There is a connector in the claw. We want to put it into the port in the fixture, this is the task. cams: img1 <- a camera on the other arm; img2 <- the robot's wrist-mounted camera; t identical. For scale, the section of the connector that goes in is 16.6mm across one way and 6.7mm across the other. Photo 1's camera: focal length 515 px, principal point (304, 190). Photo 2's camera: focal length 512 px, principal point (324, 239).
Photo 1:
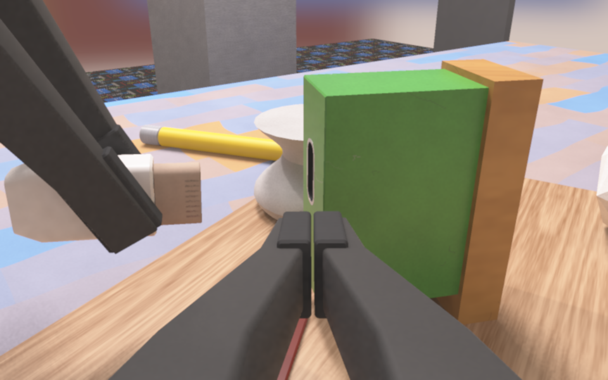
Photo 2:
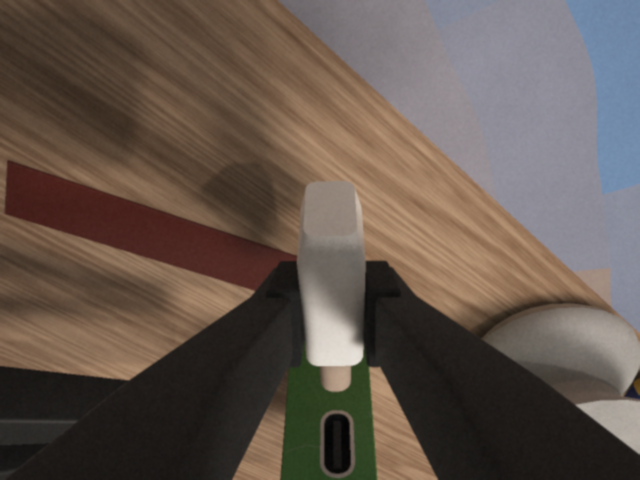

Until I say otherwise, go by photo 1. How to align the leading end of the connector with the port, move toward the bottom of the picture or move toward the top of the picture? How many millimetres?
Up, 3 mm
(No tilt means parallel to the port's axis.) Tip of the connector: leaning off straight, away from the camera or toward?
Away
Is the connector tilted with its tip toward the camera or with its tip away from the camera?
It's tilted 2° with its tip away from the camera.
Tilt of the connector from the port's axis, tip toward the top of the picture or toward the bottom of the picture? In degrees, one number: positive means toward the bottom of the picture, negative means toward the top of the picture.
2
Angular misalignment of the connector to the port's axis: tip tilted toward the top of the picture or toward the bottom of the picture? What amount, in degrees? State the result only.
Down, 2°
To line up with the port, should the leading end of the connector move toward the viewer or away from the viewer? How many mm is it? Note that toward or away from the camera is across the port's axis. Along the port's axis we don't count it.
Toward, 1 mm
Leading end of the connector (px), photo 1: (200, 193)
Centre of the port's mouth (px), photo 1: (310, 172)
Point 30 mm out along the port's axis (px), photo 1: (198, 181)
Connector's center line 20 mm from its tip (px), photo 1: (120, 196)
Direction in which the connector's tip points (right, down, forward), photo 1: [0.97, -0.04, 0.23]
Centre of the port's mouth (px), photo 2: (337, 442)
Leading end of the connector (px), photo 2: (335, 360)
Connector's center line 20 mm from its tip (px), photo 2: (333, 302)
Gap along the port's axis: 30 mm
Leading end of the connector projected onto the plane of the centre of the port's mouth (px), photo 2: (336, 430)
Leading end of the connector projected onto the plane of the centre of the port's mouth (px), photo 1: (310, 183)
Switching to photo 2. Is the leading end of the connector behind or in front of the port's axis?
Behind
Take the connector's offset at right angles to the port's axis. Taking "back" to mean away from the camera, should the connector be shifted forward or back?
forward
